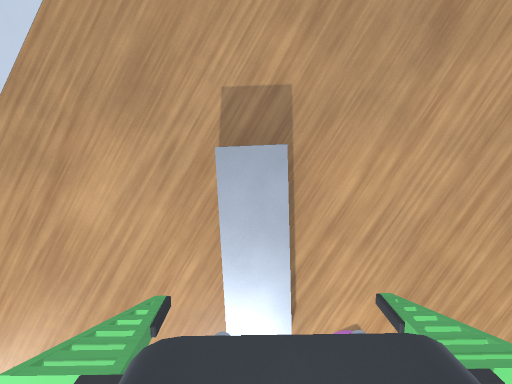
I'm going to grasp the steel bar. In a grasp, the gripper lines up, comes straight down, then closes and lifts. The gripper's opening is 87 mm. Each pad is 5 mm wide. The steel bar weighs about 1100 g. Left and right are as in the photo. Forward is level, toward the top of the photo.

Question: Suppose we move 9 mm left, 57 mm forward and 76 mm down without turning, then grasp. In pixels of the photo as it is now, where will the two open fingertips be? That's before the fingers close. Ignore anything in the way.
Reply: (184, 155) and (318, 155)

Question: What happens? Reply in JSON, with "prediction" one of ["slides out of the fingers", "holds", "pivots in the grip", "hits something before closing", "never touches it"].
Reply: {"prediction": "pivots in the grip"}

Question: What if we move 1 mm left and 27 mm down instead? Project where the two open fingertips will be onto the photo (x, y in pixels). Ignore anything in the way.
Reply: (182, 272) and (350, 271)

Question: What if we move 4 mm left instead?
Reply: (161, 300) and (365, 298)
